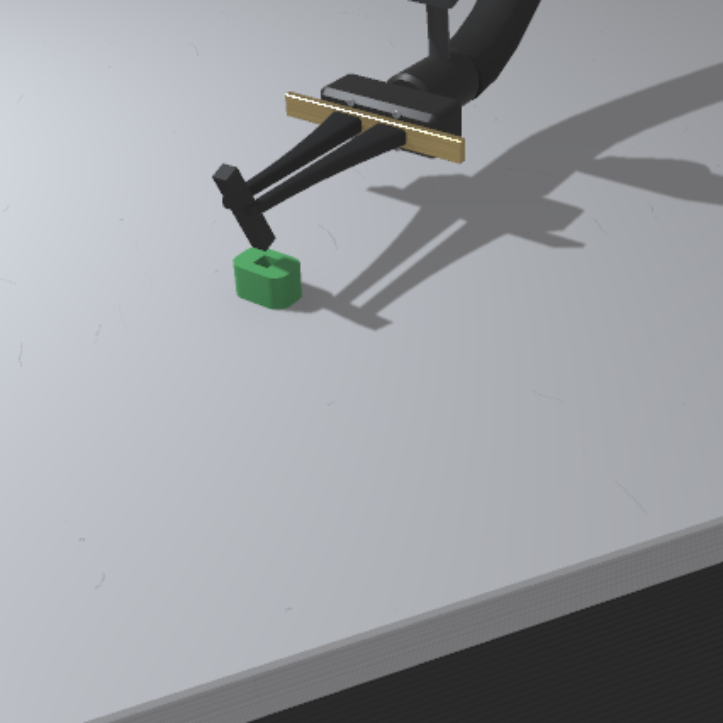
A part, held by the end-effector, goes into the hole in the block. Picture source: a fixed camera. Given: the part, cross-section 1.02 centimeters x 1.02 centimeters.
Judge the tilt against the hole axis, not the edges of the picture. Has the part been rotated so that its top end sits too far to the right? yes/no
no
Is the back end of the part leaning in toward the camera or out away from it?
toward
